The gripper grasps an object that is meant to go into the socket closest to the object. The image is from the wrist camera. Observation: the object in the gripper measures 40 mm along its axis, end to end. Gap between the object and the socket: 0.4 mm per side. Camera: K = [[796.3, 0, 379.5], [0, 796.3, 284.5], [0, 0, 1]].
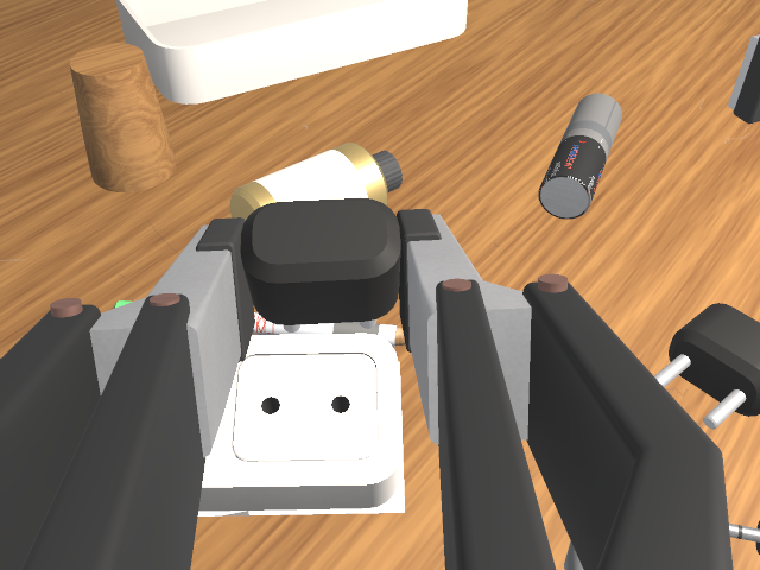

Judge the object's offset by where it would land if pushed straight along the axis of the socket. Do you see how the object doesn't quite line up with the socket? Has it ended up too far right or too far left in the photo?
It's ended up too far right.
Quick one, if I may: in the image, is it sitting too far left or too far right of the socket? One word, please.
right
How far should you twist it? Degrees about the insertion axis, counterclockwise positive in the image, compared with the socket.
-2
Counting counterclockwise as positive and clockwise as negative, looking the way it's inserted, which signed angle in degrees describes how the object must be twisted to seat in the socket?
-2°
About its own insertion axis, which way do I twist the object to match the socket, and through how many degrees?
Clockwise, through 2 degrees.
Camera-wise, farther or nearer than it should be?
Farther
